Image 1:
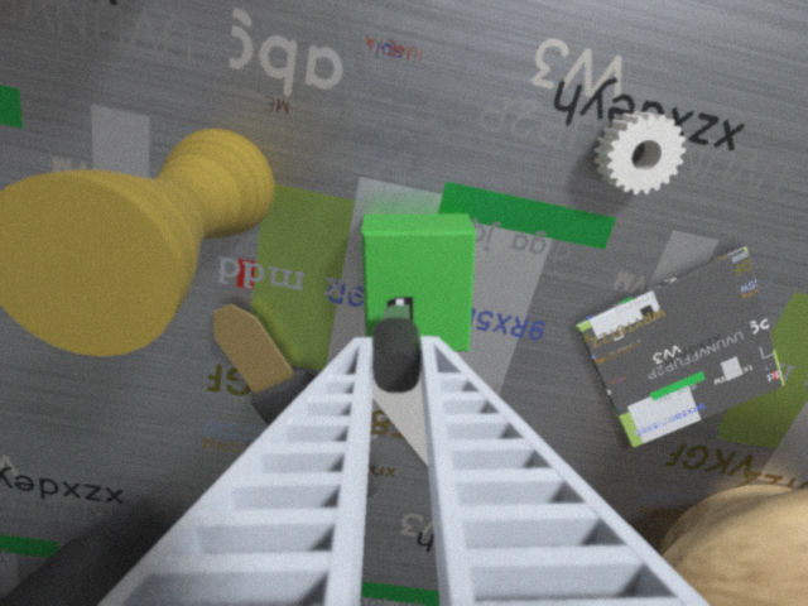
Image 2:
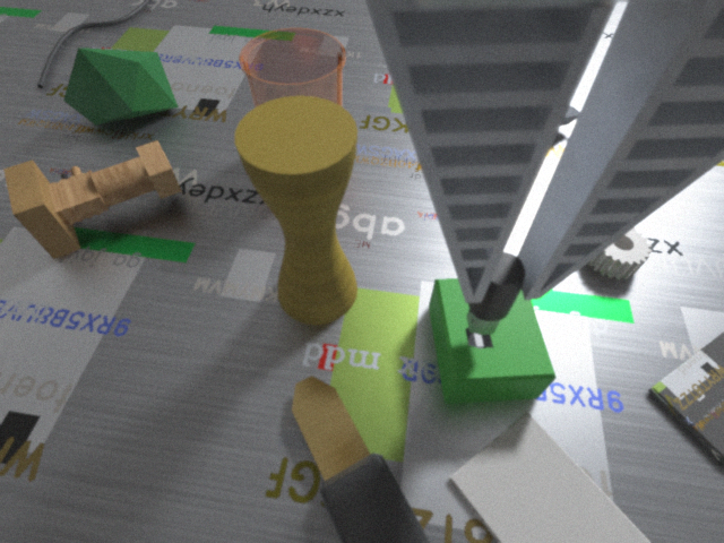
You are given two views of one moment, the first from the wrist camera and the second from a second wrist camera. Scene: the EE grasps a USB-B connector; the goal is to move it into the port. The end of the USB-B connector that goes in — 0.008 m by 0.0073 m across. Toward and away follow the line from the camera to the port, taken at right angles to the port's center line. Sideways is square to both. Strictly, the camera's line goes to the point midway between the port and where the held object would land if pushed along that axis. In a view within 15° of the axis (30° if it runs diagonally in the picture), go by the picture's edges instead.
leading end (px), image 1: (396, 317)
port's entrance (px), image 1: (400, 310)
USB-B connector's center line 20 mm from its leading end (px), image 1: (396, 351)
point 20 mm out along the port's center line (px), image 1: (400, 341)
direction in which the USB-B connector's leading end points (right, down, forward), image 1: [-0.02, -0.41, 0.91]
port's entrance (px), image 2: (478, 336)
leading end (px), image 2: (479, 323)
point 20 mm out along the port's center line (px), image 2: (493, 304)
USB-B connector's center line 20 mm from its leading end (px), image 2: (494, 289)
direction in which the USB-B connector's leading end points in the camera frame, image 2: [-0.01, 0.58, 0.82]
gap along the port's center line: 6.8 mm
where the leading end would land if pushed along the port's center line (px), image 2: (474, 333)
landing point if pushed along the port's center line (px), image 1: (396, 307)

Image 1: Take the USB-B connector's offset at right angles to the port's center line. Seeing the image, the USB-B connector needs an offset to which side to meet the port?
The right

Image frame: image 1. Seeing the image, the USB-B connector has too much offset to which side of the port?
The left

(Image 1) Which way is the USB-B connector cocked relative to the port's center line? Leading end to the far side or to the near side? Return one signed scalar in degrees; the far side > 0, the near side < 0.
0.0

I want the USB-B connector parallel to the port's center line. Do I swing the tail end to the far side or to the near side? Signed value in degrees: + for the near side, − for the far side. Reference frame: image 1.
0.0

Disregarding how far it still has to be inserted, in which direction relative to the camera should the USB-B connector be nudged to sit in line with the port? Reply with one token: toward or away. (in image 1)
away

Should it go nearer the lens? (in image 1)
No

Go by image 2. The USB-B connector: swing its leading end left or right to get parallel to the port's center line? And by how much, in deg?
0.0°
